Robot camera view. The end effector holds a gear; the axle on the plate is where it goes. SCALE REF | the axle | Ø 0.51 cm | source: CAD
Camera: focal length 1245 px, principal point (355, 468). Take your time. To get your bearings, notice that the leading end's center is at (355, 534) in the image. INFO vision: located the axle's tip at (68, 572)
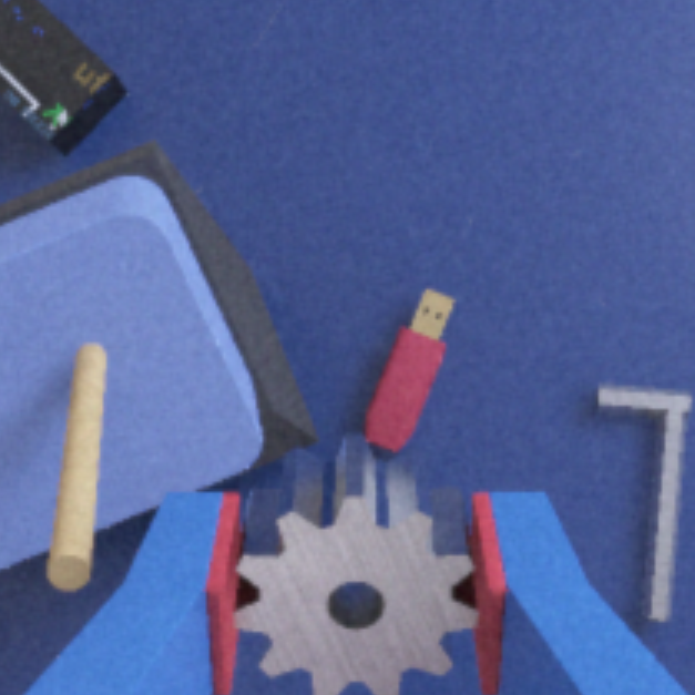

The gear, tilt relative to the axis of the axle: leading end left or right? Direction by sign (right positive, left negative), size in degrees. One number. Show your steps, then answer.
Leading end at (355, 534)
10 mm back along its center line: (355, 580)
If it were straight, that would be at (368, 579)
The difference has a component of 12.6 px left
At about 8.64 px/mm, that's 12.6 / 8.64 = 1.5 mm
Its rear end leans asin(1.5 / 10) = 9° that way, so its leading end points right
Answer: 9

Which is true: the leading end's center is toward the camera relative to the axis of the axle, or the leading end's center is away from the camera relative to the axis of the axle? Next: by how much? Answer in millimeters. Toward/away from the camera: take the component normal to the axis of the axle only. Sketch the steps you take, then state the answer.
Leading end at (355, 534), axle at (68, 572)
Gap along the axis ≈ 2.2 mm
Pushed straight on, it lands at (353, 525)
Its miss has a component of 20.7 px toward the camera
Scale that way ≈ 6.97 px/mm
Offset = 20.7 / 6.97 = 3.0 mm
Answer: 3.0 mm toward
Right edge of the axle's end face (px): (90, 570)
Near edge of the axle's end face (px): (66, 555)
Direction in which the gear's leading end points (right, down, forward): [0.00, -0.48, 0.88]
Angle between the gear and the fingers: 0 degrees
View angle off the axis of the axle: 33 degrees
